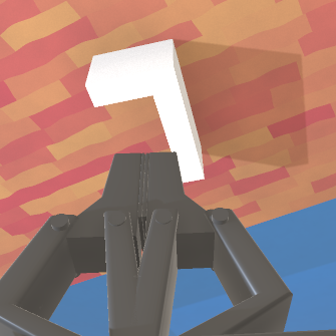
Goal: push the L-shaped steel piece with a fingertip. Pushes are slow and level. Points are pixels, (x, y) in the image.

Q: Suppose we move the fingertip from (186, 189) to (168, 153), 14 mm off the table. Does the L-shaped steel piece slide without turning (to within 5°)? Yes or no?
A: Yes
